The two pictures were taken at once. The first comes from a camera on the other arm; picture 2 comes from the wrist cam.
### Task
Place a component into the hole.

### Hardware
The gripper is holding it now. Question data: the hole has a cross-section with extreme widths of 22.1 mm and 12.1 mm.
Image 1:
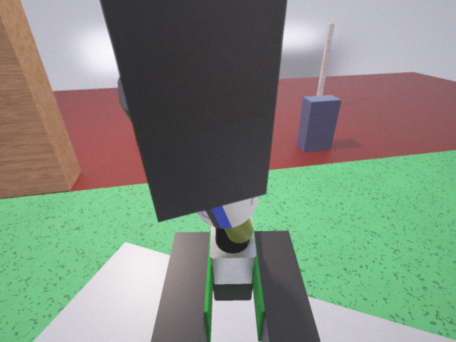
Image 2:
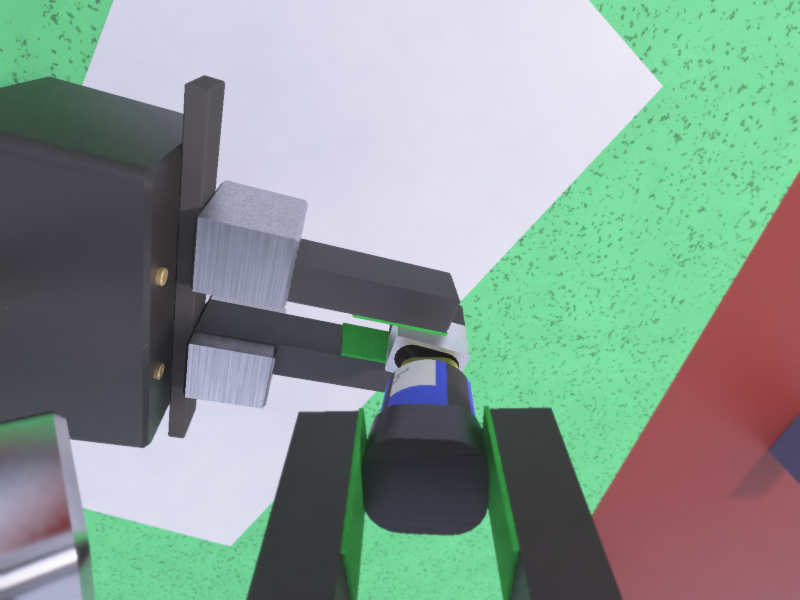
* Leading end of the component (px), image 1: [235, 221]
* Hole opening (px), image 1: [232, 227]
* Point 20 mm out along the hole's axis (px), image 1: [232, 186]
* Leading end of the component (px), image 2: [429, 369]
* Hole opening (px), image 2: [426, 363]
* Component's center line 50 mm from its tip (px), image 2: [425, 463]
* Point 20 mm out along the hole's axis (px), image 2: [427, 406]
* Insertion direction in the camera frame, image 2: [0.04, -0.52, 0.86]
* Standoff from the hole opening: 1 mm
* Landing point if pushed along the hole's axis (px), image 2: [429, 367]
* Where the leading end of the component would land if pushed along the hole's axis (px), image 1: [235, 223]
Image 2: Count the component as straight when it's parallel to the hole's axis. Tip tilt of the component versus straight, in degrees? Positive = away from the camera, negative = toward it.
+15°
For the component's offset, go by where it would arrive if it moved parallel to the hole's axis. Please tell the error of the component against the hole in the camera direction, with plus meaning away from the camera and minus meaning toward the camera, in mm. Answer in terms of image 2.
+2 mm
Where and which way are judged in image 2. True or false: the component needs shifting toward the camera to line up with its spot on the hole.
True
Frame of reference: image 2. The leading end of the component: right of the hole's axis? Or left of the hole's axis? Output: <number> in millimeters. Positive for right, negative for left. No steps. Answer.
1
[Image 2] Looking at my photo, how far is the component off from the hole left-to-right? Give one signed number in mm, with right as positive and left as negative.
+1 mm
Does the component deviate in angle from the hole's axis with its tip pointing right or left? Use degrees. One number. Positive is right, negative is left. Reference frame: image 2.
2
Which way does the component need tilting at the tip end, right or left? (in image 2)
Left
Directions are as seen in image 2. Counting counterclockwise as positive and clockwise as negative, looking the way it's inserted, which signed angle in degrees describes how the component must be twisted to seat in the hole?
-19°
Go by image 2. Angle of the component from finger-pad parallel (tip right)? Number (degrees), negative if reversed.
3
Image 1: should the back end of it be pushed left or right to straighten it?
right
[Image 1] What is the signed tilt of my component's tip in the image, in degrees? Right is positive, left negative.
14°
